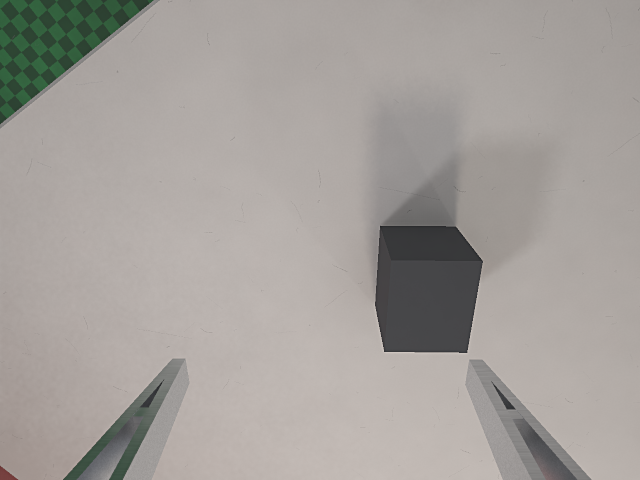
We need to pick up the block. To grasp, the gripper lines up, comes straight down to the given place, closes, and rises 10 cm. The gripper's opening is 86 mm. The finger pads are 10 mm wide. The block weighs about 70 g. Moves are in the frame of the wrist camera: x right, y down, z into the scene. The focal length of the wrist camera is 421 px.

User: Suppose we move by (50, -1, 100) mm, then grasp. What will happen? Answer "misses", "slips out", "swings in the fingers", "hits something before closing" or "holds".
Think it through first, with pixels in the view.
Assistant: Open fingertips: (335, 312) and (494, 312)
Their height above the table: 8 mm
Way in: clear.
The fingers overlap it by 33 mm from their tips.
Width at the pads: 38 mm
Once gripped, the pads press on it head-on.
Weight: about 70 g
Center of mass: (421, 286), 23 mm horizontally from the middle of where it's gripped
The pads can hold that.
Answer: holds
